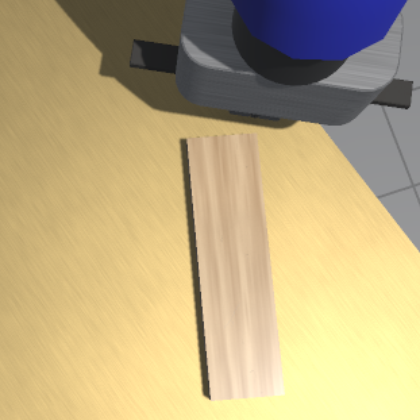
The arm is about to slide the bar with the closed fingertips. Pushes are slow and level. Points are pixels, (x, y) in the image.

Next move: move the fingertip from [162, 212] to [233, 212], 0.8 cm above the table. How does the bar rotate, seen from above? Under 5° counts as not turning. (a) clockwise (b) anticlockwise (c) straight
a
